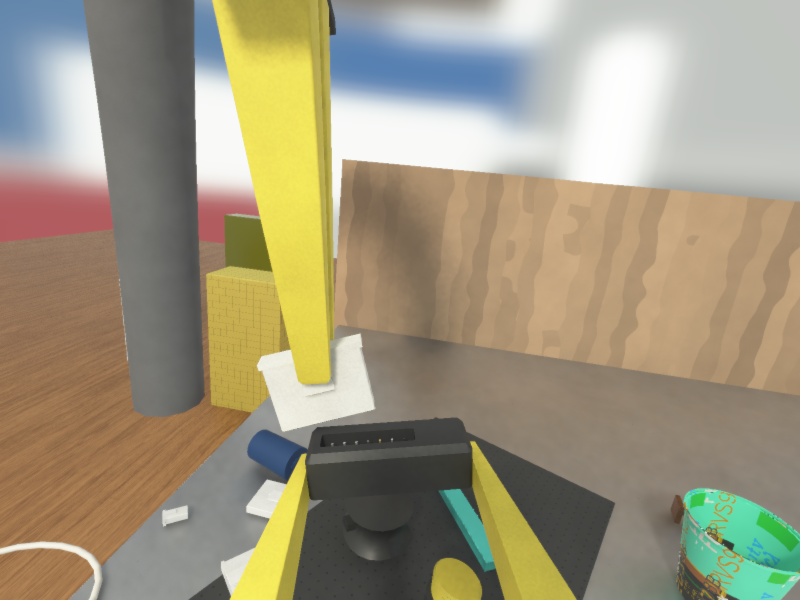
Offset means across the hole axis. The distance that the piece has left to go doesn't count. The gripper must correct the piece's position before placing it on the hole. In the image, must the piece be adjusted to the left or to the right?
To the right
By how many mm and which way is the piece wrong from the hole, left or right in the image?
12.6 mm left
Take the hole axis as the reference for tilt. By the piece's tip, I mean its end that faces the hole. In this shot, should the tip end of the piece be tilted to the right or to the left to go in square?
It should be tilted to the left.
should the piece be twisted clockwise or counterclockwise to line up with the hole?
clockwise
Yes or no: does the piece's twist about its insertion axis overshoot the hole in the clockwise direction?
No
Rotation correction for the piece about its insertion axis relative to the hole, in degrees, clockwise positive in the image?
+4
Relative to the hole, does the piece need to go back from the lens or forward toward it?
Forward toward the lens, 3.4 mm.
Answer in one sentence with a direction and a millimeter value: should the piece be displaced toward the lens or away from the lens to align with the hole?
It should be displaced 3.4 mm toward the lens.
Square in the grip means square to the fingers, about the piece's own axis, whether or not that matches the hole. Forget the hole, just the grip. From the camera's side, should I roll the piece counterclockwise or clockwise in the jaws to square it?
clockwise
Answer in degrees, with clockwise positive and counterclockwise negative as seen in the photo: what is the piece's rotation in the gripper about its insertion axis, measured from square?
-4°
